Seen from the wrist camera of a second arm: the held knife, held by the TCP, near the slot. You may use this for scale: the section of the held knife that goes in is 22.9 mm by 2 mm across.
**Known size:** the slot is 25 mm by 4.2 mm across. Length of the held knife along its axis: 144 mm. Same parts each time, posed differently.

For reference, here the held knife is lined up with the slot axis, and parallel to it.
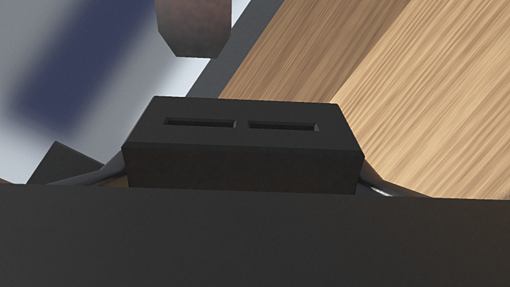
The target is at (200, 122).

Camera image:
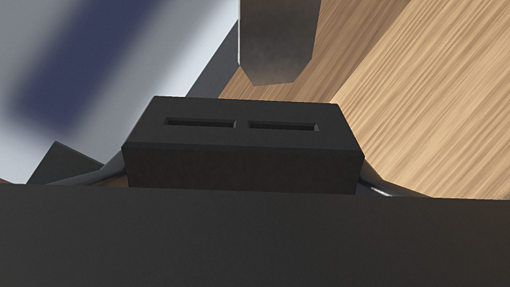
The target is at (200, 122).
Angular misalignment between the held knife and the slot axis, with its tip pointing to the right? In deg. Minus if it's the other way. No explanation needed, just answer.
+1
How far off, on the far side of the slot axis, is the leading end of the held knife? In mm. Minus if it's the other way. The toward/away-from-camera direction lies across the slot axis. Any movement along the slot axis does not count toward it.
-9.2
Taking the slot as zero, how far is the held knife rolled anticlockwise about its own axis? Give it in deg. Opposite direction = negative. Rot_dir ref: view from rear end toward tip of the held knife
+15
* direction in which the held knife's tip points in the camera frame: [-0.04, 0.76, 0.65]

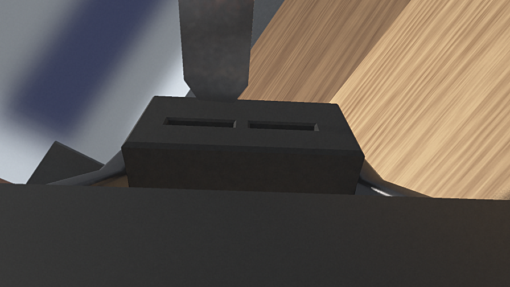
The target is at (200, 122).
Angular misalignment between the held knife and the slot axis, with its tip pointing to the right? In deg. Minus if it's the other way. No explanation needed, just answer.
-1
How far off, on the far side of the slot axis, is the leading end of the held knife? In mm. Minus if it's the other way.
+3.1
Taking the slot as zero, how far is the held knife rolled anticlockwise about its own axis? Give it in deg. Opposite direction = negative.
-2
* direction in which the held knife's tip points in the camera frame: [-0.08, 0.78, 0.62]

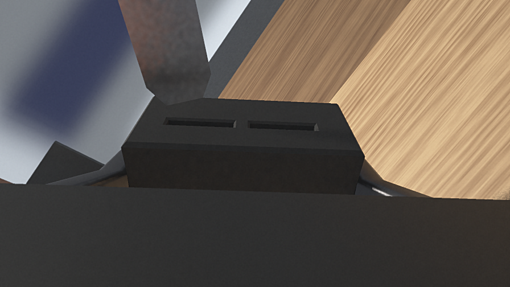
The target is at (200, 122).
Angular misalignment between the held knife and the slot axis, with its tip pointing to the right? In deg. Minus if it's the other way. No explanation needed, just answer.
+10
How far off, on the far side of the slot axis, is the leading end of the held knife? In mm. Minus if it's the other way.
+2.8
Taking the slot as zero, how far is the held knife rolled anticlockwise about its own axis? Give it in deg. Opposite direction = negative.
+15
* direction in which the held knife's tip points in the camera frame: [0.14, 0.87, 0.48]

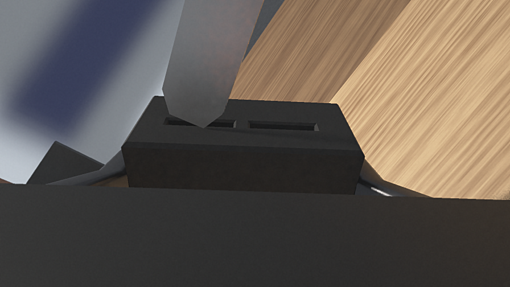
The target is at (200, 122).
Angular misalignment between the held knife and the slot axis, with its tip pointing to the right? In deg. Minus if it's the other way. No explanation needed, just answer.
-19
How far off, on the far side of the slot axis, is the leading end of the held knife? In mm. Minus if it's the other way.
-2.2
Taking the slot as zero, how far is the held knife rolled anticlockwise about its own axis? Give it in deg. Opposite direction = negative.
-11
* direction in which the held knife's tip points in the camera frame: [-0.36, 0.84, 0.40]

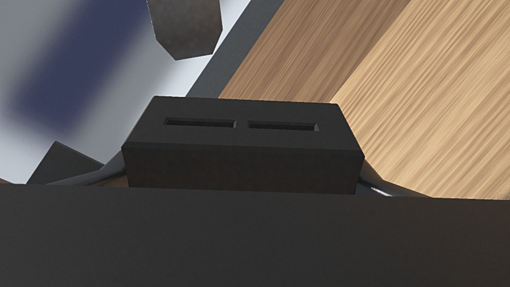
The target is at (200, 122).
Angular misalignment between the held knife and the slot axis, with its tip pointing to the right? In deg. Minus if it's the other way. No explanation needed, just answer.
+7
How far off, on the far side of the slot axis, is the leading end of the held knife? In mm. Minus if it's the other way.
+8.0
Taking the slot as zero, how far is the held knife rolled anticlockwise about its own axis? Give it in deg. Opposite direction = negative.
+19
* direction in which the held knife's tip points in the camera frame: [0.07, 0.83, 0.55]

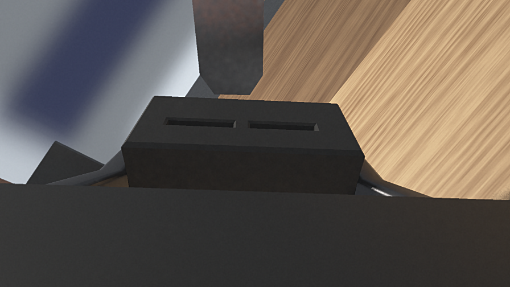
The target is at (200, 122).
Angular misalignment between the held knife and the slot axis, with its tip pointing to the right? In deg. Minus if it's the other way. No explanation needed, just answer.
+3
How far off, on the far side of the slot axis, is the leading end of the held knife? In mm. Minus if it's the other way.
+4.8
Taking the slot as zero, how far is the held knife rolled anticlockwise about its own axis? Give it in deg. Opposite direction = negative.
-3
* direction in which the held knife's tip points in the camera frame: [0.00, 0.83, 0.55]

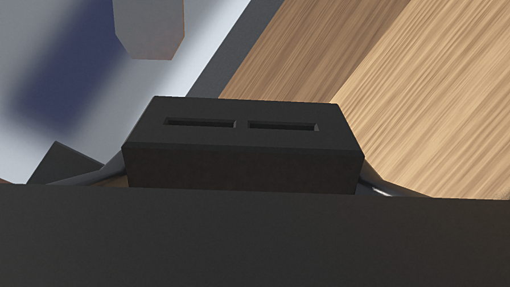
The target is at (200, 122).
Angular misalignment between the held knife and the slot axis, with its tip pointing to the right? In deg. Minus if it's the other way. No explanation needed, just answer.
-3
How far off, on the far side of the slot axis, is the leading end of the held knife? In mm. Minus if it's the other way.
+8.0
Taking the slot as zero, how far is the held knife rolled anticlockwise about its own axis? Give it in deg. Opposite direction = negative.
-2
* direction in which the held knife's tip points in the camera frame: [-0.03, 0.96, 0.27]
